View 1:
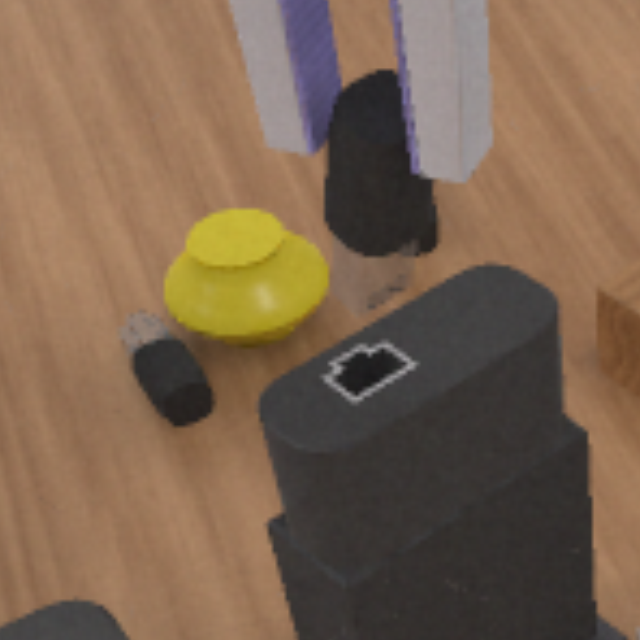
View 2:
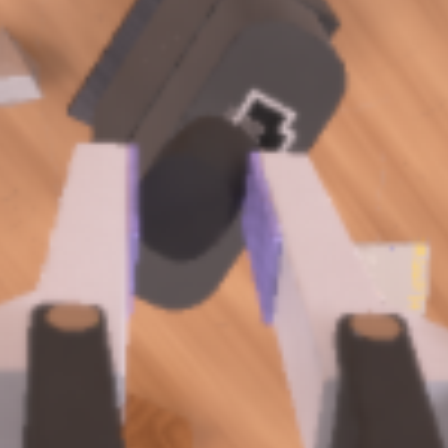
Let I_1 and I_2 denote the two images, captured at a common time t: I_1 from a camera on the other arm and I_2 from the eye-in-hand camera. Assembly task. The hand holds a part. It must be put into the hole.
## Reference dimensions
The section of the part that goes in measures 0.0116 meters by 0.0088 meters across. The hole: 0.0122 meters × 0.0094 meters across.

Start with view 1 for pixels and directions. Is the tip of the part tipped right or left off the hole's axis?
Left
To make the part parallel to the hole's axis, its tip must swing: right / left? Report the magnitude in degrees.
Right, 10°
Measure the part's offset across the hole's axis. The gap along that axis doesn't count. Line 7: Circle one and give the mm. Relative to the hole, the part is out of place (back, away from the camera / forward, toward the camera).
Forward, toward the camera, 9 mm
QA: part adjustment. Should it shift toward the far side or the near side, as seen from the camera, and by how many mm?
Far side, 9 mm
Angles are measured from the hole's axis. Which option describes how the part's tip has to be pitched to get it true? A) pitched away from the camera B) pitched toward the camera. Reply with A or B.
B
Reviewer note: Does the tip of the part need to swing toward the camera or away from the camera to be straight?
The tip needs to swing 15° toward the camera.
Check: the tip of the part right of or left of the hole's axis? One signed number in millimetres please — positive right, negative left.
+3
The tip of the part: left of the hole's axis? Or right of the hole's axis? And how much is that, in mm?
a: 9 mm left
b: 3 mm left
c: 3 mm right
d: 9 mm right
c
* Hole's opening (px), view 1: (369, 371)
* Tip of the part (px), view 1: (372, 289)
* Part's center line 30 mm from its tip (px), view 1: (382, 141)
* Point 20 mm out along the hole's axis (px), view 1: (351, 271)
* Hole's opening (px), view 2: (253, 133)
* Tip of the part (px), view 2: (229, 145)
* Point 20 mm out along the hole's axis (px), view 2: (266, 178)
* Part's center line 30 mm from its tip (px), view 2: (190, 195)
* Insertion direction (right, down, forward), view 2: [-0.12, -0.21, 0.97]
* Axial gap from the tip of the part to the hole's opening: 22 mm
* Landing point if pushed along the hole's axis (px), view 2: (218, 98)
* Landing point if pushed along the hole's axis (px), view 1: (391, 402)
